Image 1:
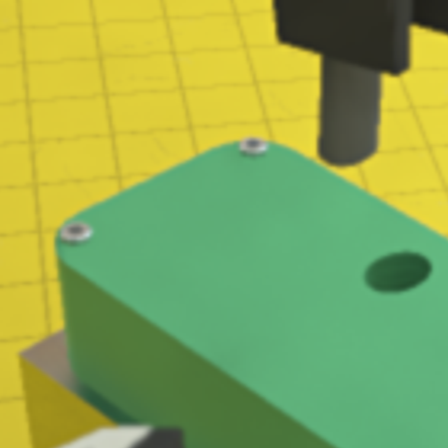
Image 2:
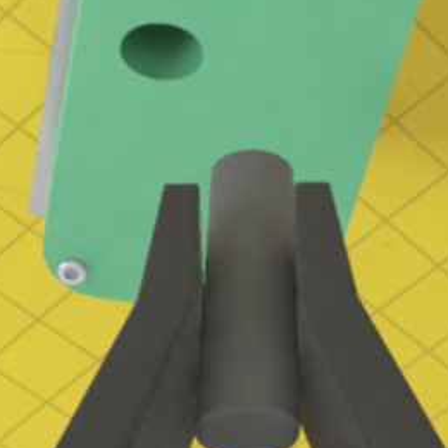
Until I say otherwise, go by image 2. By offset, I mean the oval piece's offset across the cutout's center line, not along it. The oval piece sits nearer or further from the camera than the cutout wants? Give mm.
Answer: Further, 2 mm.

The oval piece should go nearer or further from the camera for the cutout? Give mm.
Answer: Nearer, 2 mm.

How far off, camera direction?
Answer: 2 mm too far from the camera.

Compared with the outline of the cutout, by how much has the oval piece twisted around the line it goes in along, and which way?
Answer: Anticlockwise, 13°.

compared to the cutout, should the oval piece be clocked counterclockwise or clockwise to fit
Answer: clockwise

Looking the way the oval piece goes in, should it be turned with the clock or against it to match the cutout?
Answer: With it

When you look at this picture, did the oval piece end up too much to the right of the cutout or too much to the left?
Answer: right

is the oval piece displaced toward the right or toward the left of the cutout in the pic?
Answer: toward the right

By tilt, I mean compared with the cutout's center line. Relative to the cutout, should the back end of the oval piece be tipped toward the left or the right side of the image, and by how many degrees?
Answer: Toward the right side, 4 degrees
